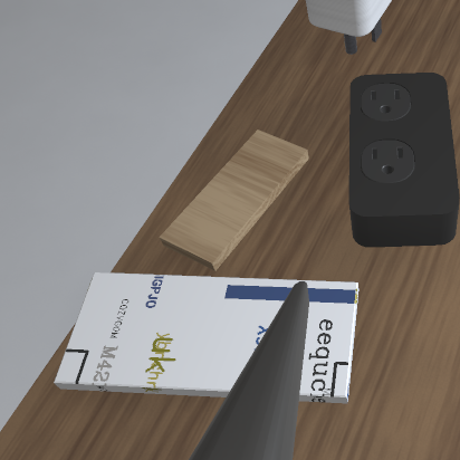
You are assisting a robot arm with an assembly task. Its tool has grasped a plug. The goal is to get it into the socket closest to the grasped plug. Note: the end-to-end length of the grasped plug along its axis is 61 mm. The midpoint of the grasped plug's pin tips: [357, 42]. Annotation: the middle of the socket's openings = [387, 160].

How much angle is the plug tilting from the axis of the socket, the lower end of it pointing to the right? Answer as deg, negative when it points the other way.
1.5
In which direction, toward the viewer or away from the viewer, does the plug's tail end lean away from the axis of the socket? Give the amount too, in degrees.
toward, 2.4°
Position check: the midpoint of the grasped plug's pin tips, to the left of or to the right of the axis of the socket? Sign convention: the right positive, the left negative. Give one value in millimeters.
-10.7
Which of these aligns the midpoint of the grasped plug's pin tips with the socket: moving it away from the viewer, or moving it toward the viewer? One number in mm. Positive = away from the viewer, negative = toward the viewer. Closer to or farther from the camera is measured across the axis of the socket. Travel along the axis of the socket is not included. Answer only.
-2.4
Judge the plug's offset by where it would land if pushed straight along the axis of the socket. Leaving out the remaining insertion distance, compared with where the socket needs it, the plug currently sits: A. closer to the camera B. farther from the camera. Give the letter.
B
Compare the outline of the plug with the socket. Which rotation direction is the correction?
Counterclockwise
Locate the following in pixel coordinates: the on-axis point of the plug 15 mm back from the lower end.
[354, 10]
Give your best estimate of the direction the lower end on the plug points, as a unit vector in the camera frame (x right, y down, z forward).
[0.06, 0.52, 0.85]
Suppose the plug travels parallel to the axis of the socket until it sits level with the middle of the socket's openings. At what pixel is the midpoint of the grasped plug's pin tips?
[365, 158]
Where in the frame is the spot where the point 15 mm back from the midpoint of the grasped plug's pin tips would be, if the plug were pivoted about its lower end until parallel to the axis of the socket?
[355, 9]
